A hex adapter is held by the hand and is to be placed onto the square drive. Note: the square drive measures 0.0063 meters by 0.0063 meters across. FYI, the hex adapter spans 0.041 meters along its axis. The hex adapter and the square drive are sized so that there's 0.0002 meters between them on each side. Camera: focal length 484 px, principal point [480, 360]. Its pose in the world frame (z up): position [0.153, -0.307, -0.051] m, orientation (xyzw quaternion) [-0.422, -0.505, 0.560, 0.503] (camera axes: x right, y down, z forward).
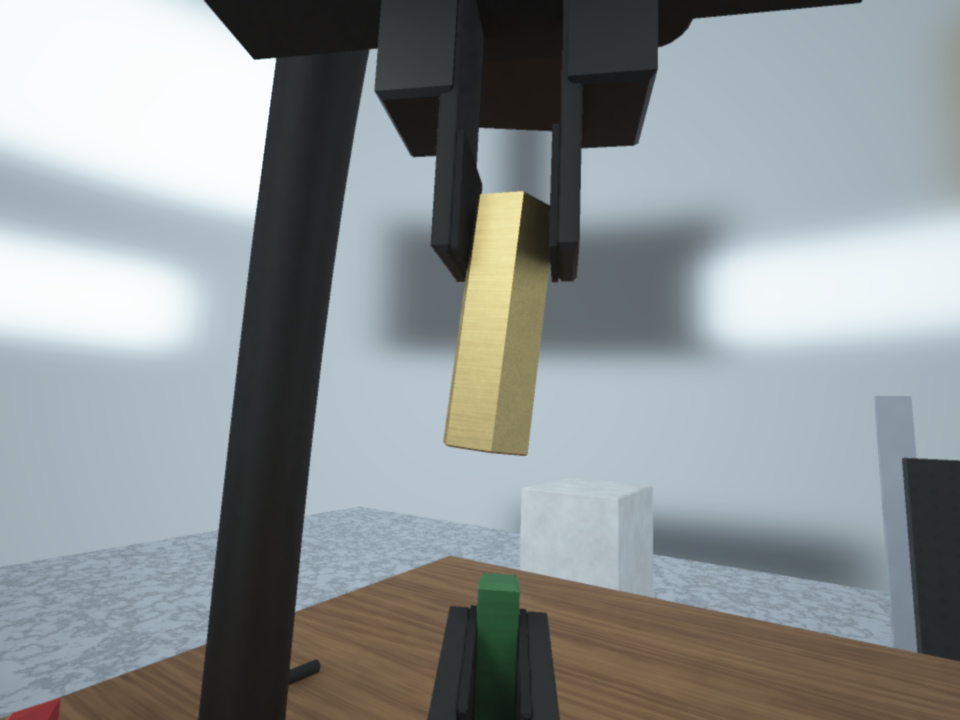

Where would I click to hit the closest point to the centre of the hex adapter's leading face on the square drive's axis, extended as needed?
[504, 450]

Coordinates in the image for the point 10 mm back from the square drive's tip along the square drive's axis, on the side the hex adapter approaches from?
[502, 512]

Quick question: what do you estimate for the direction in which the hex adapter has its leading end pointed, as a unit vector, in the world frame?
[0.01, -0.09, -1.00]

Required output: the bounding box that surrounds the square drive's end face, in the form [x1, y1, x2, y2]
[481, 572, 516, 584]

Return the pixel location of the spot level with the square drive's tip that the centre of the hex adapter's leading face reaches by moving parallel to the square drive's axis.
[477, 577]

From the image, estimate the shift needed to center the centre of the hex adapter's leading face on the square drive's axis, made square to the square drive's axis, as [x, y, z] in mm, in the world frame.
[-0.4, 3.4, 0.0]

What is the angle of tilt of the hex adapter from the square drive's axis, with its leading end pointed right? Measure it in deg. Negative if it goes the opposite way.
-5

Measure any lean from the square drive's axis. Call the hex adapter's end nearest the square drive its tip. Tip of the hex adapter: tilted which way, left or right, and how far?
5° to the left

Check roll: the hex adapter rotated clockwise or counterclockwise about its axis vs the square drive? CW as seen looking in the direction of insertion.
clockwise

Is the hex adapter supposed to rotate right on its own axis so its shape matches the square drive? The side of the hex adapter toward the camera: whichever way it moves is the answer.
yes

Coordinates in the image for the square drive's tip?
[499, 578]

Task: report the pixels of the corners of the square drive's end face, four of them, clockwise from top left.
[483, 572], [515, 574], [516, 584], [481, 582]

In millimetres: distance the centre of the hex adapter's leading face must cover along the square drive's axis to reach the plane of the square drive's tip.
19.7 mm

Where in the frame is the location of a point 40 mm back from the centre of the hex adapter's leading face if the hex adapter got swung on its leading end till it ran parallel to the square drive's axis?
[494, 216]

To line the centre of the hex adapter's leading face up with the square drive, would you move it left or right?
right

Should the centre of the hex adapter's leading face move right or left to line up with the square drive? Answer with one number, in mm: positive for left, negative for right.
-3.4

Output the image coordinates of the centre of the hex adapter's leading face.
[483, 449]
